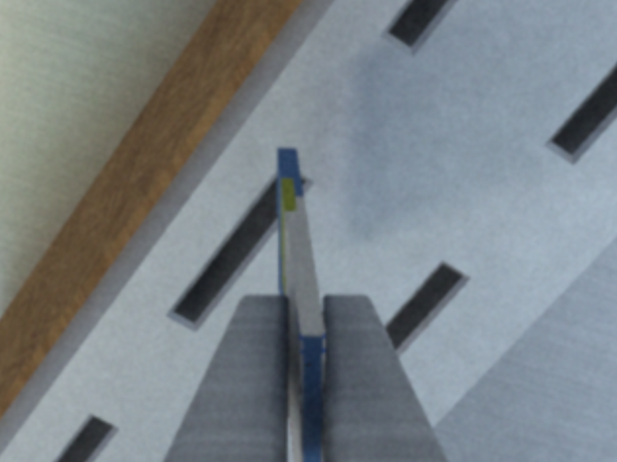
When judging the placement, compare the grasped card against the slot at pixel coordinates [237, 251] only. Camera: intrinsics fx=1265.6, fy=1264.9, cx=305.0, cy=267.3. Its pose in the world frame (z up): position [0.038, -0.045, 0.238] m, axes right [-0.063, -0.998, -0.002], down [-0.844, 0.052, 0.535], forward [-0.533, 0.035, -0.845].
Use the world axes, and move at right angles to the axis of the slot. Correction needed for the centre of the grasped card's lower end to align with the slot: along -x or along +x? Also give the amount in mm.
8 mm -x
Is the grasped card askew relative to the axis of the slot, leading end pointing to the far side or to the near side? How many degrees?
2.7 degrees to the near side
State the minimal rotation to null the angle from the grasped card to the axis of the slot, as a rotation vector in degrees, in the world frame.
[-5, 3, 0]
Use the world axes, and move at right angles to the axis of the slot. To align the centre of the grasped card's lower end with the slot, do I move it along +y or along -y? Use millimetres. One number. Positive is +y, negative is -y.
+7
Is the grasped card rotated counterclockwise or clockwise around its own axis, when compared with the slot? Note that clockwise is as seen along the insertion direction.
counterclockwise
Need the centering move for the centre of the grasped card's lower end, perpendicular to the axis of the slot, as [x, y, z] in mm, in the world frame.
[-7.8, 6.8, 0.0]
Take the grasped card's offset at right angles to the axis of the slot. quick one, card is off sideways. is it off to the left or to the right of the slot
to the right
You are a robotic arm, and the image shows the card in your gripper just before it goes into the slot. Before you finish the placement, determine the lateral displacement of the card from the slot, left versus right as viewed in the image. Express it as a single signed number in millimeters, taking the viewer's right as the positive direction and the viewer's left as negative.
+6 mm
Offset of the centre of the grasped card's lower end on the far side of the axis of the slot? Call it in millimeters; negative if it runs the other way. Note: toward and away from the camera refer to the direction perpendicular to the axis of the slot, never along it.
-9
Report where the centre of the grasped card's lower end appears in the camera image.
(287, 240)
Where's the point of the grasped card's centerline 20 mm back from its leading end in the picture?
(301, 354)
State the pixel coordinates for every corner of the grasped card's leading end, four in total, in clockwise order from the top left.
(276, 147), (296, 146), (296, 325), (278, 326)
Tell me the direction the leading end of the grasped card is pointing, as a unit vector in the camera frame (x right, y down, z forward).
[-0.08, -0.58, 0.81]
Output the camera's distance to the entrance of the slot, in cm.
15.5 cm
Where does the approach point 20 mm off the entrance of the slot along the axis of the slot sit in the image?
(228, 347)
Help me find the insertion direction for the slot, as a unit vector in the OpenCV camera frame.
[0.00, -0.53, 0.85]
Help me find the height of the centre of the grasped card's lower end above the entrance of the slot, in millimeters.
11
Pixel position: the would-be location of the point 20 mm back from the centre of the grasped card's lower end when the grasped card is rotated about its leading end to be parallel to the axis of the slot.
(284, 346)
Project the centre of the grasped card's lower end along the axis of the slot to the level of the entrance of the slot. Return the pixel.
(288, 192)
